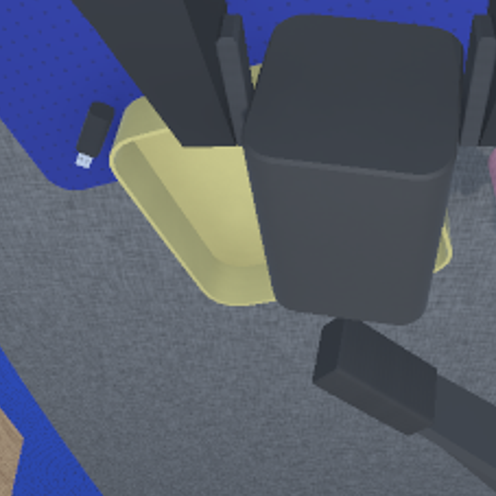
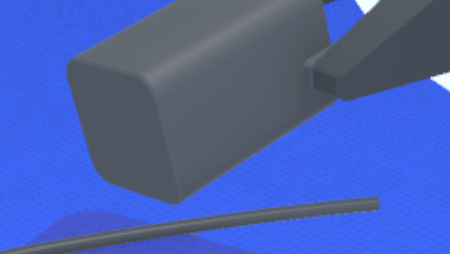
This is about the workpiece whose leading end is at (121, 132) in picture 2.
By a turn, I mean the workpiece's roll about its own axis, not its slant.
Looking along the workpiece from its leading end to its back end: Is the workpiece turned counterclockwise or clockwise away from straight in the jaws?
counterclockwise
